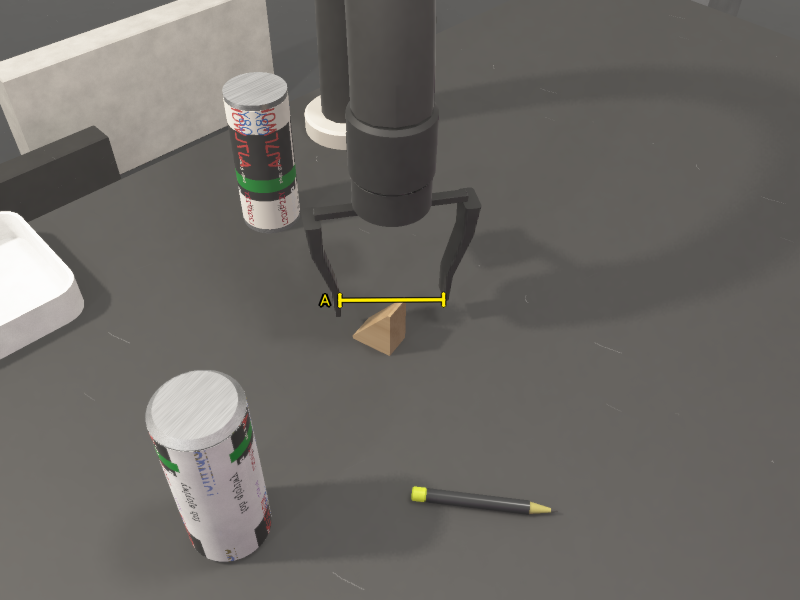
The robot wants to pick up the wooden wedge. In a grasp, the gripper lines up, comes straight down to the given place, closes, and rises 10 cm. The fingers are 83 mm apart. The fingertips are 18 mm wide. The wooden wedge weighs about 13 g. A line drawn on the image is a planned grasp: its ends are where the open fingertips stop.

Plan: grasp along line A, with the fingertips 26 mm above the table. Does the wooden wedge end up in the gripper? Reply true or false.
false
